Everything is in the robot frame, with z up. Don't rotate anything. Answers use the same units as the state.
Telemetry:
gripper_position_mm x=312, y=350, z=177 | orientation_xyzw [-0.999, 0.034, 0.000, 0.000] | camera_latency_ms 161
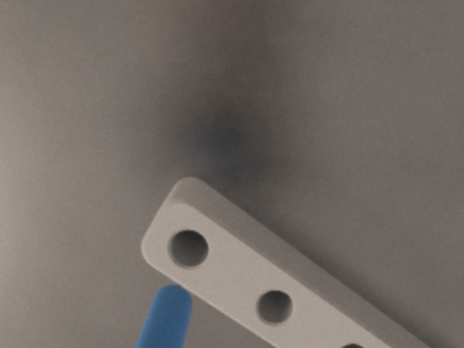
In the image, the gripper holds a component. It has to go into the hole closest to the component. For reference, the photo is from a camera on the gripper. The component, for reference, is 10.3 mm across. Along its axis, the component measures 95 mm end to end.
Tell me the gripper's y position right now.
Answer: 350

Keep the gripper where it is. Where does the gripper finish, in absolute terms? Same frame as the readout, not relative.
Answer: x=312, y=350, z=177
